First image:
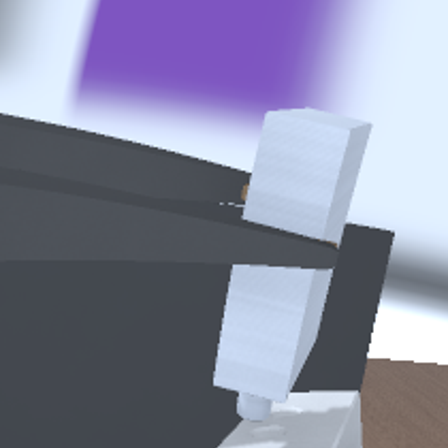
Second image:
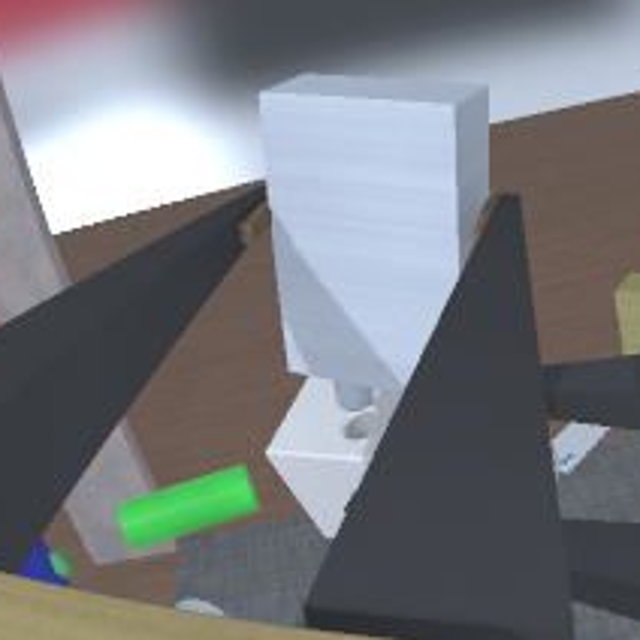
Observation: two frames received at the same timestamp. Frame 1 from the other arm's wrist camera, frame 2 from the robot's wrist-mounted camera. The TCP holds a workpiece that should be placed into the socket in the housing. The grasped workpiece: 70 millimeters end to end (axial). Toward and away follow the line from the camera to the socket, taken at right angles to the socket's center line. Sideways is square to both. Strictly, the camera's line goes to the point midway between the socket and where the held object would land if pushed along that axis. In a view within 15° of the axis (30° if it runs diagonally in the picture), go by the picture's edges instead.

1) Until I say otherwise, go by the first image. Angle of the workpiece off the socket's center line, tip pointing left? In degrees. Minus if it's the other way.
14

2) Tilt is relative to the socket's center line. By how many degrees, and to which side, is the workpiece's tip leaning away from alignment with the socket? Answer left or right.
14 degrees, left

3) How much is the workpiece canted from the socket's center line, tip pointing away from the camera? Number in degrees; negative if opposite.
16

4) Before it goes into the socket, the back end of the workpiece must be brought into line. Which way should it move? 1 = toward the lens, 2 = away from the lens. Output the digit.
2

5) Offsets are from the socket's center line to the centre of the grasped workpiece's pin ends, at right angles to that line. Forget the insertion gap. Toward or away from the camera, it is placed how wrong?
Too much toward the camera

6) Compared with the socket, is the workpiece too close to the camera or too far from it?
Too close

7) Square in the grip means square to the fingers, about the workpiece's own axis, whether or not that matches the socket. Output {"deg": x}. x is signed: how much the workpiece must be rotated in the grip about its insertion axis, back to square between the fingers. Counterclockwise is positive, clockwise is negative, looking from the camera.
{"deg": 12}

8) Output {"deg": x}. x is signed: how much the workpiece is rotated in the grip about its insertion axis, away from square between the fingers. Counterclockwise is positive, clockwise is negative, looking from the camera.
{"deg": -12}
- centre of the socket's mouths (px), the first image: (276, 421)
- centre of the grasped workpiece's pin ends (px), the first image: (262, 396)
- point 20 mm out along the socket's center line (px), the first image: (270, 345)
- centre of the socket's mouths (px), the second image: (396, 424)
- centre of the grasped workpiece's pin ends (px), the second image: (394, 410)
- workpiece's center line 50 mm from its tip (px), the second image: (377, 190)
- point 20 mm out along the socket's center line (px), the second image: (361, 362)
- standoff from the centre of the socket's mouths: 8 mm
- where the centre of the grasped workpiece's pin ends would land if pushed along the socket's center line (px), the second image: (406, 433)
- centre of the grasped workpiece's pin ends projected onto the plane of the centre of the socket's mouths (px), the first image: (264, 425)

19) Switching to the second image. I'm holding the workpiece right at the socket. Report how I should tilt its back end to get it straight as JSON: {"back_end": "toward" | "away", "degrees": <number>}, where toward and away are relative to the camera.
{"back_end": "toward", "degrees": 5}

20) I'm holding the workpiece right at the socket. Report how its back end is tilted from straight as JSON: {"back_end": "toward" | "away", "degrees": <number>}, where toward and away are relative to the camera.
{"back_end": "away", "degrees": 5}

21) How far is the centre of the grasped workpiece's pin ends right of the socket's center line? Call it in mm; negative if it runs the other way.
1
